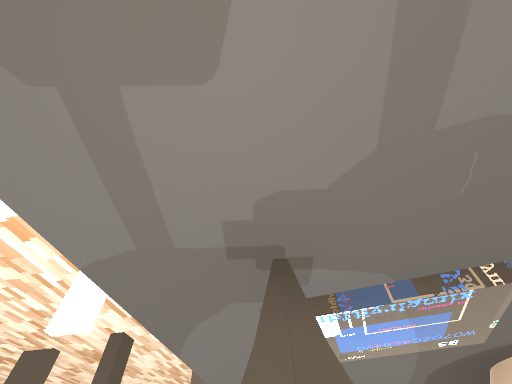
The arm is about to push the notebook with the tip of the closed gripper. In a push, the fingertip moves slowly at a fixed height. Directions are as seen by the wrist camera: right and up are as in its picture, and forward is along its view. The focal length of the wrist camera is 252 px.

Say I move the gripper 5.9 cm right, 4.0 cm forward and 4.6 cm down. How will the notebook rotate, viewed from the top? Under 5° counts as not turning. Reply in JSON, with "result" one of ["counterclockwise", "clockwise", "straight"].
{"result": "straight"}

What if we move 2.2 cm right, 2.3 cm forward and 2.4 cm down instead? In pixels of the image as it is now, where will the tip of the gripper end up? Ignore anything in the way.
(315, 294)

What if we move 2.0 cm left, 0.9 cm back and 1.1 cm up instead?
(234, 242)

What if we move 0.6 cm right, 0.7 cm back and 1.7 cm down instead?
(294, 305)
